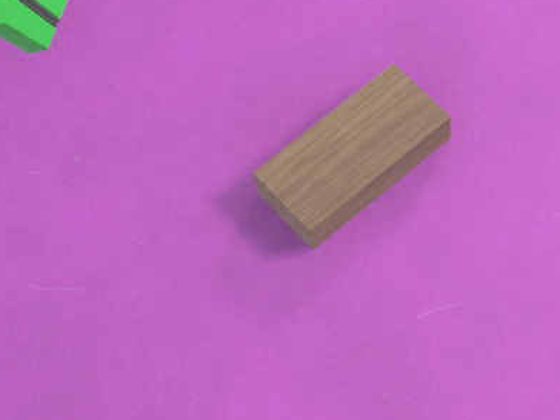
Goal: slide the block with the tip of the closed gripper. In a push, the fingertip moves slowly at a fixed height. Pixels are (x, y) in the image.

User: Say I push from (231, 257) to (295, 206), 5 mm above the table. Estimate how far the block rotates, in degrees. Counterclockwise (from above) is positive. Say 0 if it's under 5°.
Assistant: 0
